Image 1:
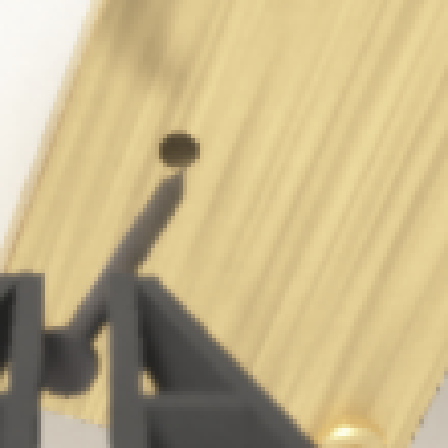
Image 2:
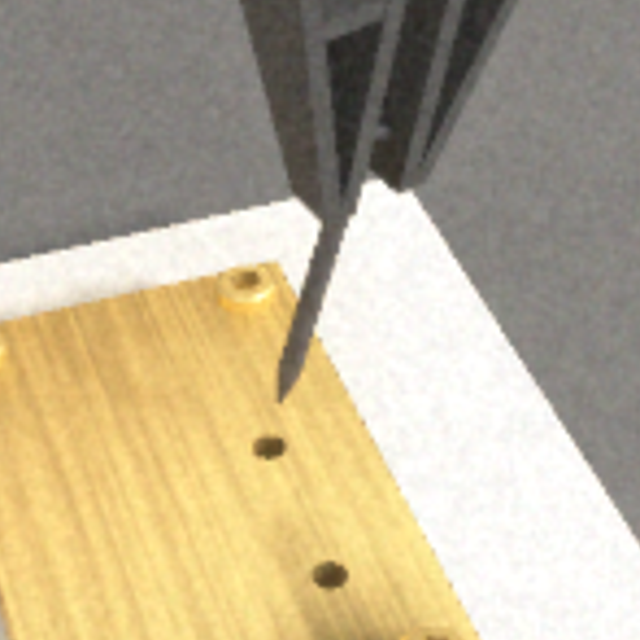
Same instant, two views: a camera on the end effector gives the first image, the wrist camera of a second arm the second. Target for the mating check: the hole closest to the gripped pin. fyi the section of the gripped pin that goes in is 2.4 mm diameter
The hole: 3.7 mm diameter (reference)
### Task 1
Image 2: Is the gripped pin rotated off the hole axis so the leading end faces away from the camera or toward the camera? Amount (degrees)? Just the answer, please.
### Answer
Toward, 10°
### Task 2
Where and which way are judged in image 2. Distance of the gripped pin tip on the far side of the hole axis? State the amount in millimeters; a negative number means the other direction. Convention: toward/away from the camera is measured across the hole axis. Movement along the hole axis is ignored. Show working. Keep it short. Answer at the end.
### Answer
Image 2: leading end at [278, 404], hole at [268, 447]
Image 1: leading end at [183, 171], hole at [179, 150]
Let g be the gap along the axis, d the offset away from image 2's camera, and s the offset to the right in image 2
s ≈ 1.1 mm
In image 2 it looks 4.2 mm out along the axis: 0.75 g + 0.66 d = 4.2
In image 1 it looks 0.3 mm across the axis (right is positive): -0.64 d - 0.77 s = 0.3
Solving: g = 7.2 mm, d = -1.8 mm
Final answer: -1.8
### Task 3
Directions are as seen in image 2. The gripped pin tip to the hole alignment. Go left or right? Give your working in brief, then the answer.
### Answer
Leading end at [278, 404], hole at [268, 447]
Gap along the axis ≈ 7.2 mm
Pushed straight in, it lands at [280, 458]
Its miss has a component of 10.9 px right
Scale that way ≈ 9.71 px/mm
Offset = 10.9 / 9.71 = 1.1 mm
Final answer: Left
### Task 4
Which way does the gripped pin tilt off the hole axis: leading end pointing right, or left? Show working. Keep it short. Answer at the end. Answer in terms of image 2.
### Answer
Leading end at [278, 404]
10 mm back along its center line: [306, 315]
If it were straight, that would be at [277, 323]
The difference has a component of 29.2 px right
At about 10.42 px/mm, that's 29.2 / 10.42 = 2.8 mm
Its back end leans asin(2.8 / 10) = 16° that way, so its leading end points left
Final answer: Left
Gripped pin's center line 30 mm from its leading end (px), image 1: [62, 361]
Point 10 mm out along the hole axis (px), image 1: [183, 210]
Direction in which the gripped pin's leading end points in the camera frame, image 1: [0.34, -0.44, 0.83]
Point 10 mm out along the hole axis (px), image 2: [266, 370]
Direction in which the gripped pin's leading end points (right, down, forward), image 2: [-0.22, 0.74, 0.63]
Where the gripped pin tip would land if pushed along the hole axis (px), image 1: [180, 129]
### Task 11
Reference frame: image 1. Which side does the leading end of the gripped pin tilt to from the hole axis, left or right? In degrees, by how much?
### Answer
Right, 18°
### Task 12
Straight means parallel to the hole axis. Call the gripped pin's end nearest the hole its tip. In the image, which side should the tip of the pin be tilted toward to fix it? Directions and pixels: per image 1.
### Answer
Left
